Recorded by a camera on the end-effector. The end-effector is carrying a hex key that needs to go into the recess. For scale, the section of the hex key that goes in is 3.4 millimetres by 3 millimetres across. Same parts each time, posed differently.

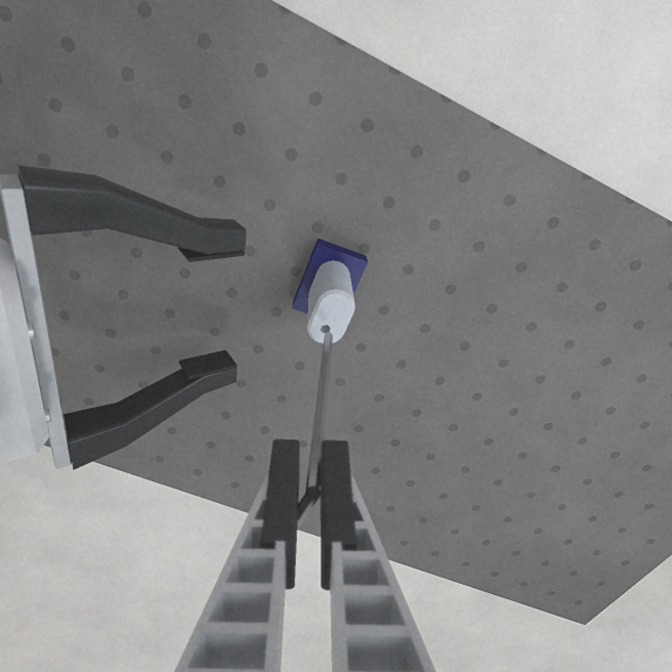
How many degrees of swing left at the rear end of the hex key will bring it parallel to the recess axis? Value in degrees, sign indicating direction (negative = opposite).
-4

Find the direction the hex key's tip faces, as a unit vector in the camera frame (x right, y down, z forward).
[0.08, -0.45, 0.89]

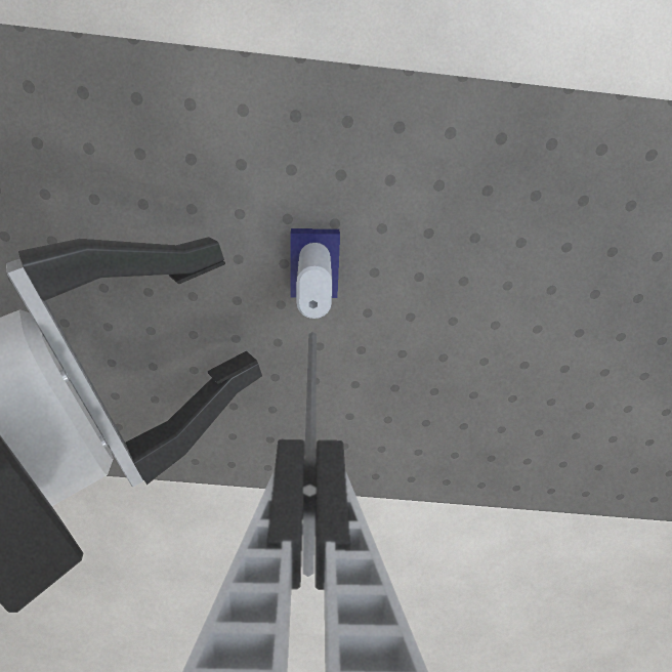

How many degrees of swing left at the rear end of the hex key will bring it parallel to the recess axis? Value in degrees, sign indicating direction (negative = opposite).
0

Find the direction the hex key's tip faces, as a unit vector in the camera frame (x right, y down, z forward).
[0.01, -0.45, 0.89]

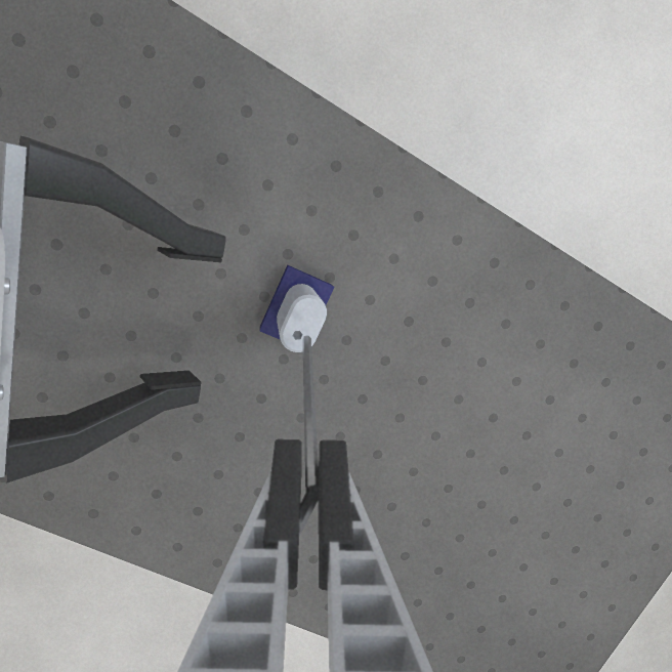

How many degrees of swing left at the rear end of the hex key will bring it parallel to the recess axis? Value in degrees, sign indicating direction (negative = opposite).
-5

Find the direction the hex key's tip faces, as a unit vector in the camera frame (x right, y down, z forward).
[-0.03, -0.43, 0.90]

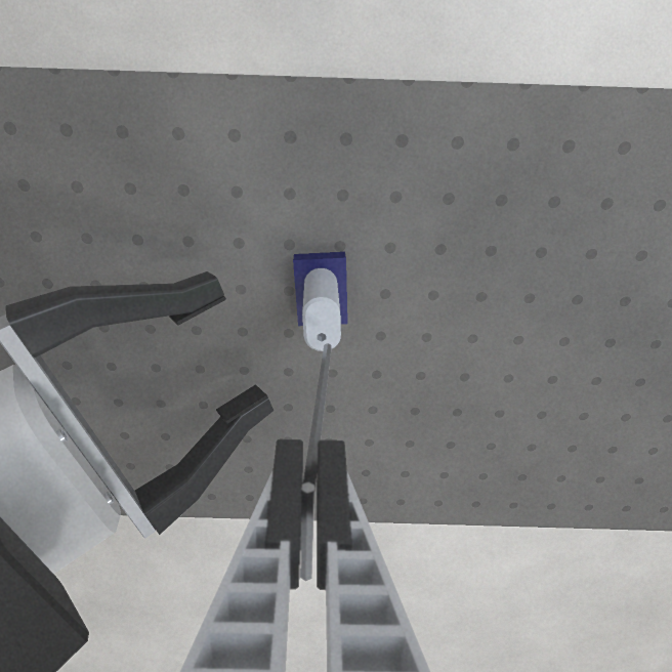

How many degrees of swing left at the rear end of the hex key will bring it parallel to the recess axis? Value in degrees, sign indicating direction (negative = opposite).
-4

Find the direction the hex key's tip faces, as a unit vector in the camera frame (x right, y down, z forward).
[0.09, -0.38, 0.92]

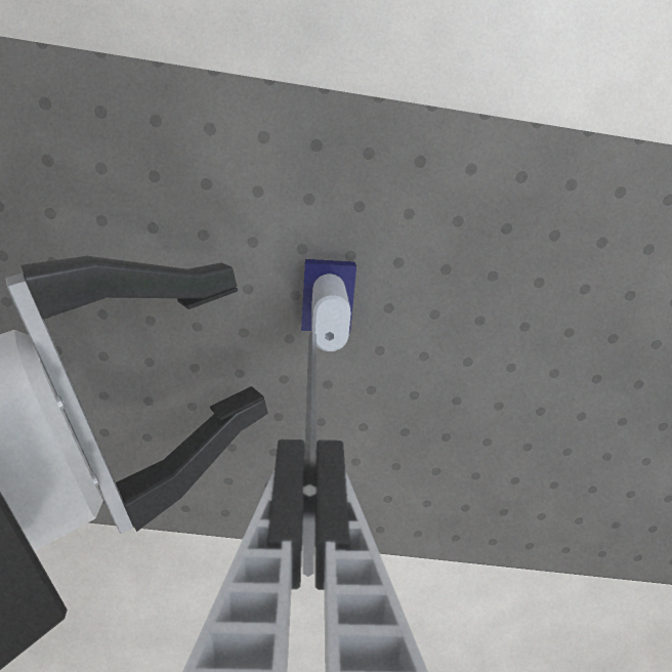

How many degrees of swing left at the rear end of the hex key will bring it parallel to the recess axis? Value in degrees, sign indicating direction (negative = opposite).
-1

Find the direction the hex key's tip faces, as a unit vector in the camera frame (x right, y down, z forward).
[0.01, -0.45, 0.89]

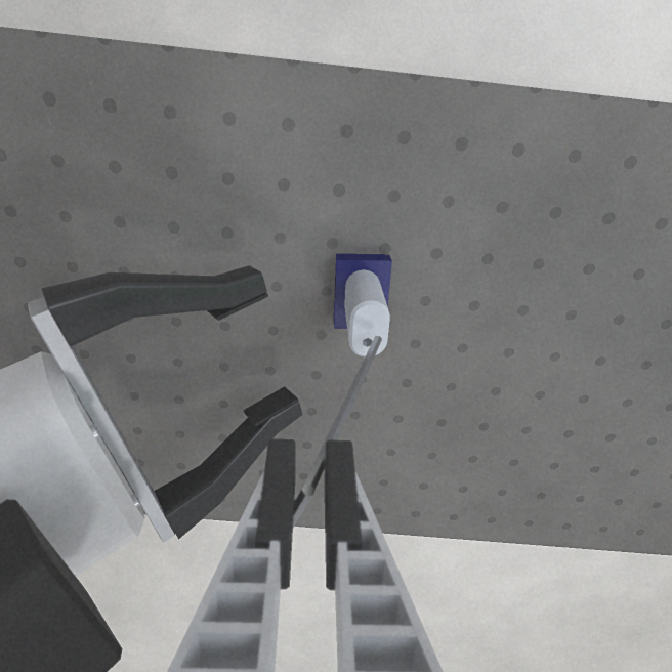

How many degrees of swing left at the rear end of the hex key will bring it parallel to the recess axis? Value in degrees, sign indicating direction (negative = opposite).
-19

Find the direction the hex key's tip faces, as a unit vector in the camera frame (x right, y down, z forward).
[0.34, -0.43, 0.84]

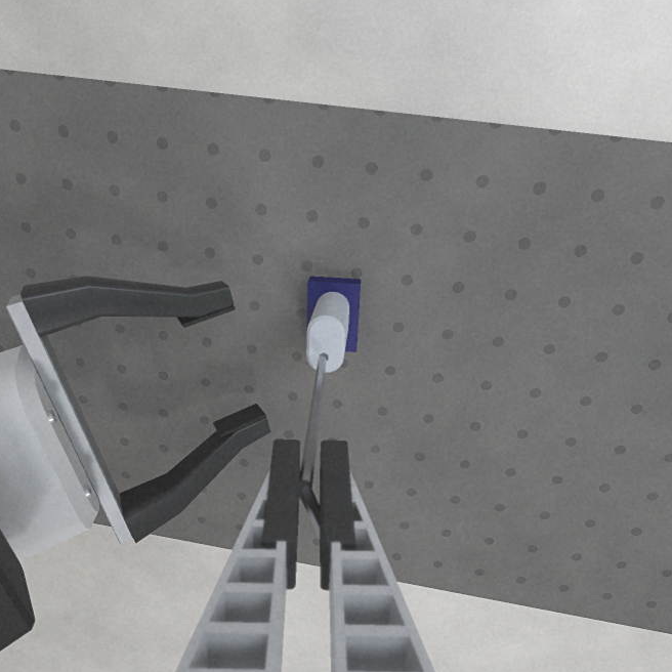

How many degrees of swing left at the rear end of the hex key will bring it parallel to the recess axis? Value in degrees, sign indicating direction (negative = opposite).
3

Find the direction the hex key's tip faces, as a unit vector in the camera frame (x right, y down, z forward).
[0.07, -0.30, 0.95]

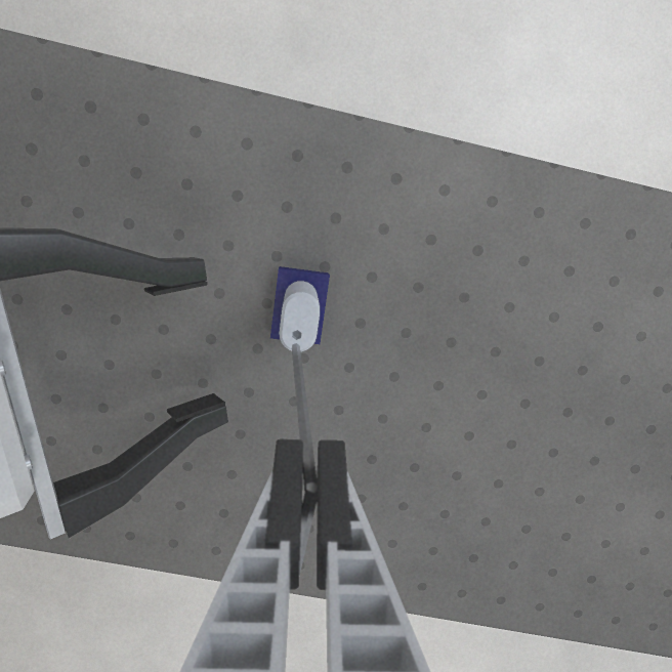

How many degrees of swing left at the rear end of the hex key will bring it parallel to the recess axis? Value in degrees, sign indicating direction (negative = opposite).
3

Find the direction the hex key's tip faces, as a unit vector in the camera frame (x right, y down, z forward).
[-0.08, -0.38, 0.92]
